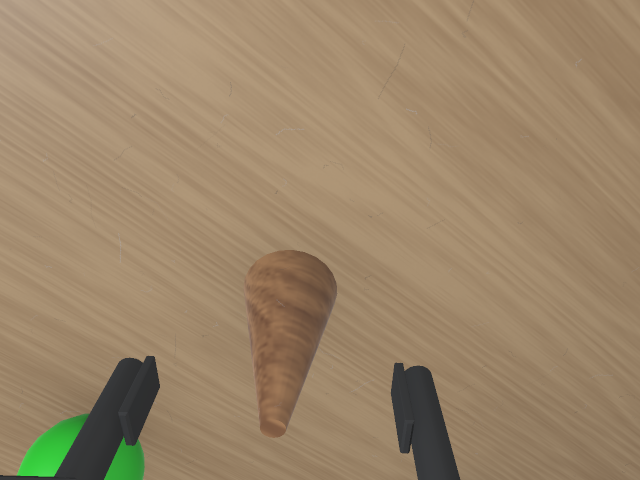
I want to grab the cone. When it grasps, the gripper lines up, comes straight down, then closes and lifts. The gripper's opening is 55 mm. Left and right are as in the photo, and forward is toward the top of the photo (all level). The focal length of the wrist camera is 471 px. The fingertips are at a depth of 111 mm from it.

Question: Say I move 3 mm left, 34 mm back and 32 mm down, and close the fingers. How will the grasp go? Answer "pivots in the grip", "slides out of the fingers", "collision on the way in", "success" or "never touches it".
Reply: success

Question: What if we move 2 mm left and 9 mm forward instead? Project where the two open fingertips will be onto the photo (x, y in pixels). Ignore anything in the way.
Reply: (142, 341) and (385, 348)

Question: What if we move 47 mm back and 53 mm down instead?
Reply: (222, 366) and (366, 370)

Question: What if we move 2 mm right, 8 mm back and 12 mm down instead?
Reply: (184, 361) and (392, 367)
